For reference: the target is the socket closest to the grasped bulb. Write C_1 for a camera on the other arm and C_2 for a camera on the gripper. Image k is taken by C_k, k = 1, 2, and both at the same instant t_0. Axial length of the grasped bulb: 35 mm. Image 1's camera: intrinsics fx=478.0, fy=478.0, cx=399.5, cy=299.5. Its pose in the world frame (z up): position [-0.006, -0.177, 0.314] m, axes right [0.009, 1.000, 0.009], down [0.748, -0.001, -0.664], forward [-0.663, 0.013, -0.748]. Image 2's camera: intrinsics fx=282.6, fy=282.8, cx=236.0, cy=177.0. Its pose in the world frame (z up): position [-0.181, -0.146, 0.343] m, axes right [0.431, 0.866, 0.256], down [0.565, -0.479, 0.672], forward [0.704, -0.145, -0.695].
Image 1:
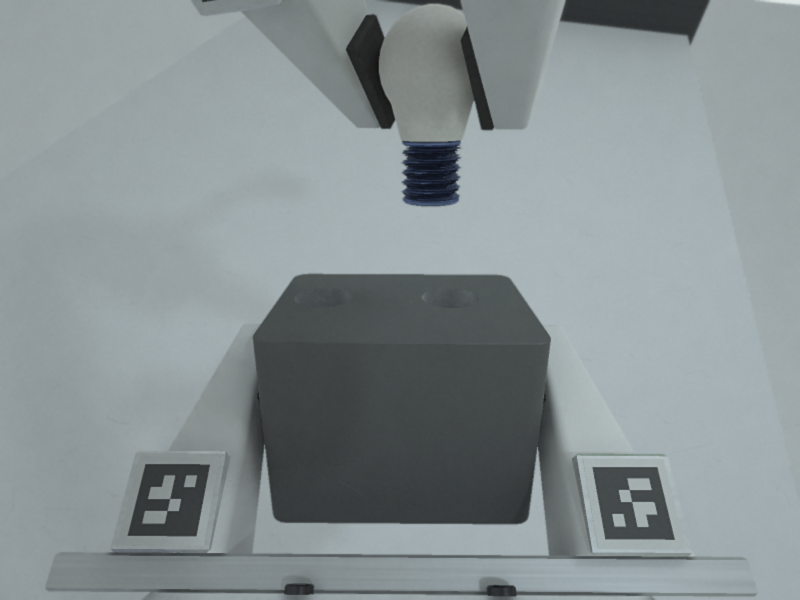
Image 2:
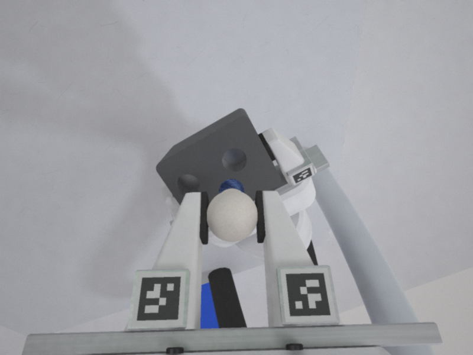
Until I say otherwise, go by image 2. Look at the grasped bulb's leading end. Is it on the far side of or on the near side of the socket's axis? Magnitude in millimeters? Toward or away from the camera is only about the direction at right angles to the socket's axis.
7.9 mm to the far side

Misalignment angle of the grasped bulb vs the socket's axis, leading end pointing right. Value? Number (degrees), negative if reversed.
-0.1

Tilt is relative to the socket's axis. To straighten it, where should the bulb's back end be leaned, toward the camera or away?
It should be leaned toward the camera.

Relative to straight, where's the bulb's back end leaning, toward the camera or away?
It's leaning away from the camera.
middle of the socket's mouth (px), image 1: (450, 297)
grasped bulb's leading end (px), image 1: (430, 201)
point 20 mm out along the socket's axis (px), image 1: (453, 211)
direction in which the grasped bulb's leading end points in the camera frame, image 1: [0.01, 0.93, 0.38]
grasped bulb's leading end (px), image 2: (231, 190)
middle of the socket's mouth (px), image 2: (234, 160)
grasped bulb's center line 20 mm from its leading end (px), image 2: (232, 210)
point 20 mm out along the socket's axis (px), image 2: (235, 171)
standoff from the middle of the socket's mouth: 23.2 mm
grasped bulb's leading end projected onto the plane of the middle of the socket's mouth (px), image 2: (231, 174)
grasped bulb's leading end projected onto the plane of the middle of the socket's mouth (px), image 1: (427, 307)
